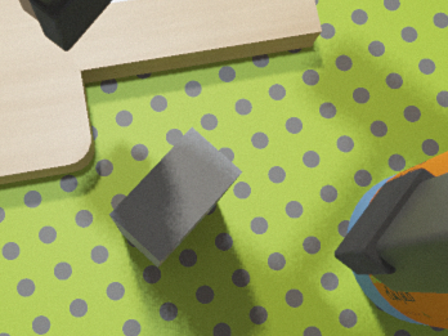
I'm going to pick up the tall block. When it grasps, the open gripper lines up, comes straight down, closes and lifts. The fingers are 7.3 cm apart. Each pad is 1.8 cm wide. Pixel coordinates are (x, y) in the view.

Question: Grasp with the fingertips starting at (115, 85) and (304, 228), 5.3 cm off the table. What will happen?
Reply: It's held firmly, and lifts cleanly.
